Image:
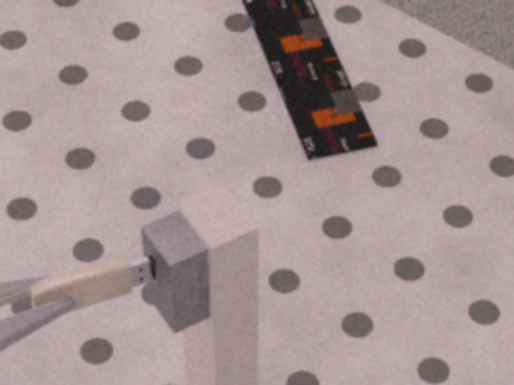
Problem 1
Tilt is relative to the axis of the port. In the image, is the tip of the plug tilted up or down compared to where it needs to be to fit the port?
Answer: down

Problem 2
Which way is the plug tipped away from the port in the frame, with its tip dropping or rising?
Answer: dropping

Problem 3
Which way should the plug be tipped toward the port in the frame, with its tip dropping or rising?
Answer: rising

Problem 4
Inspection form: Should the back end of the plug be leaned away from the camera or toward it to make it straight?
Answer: The back end should be leaned 5° toward the camera.

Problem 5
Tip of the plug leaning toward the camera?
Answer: Yes
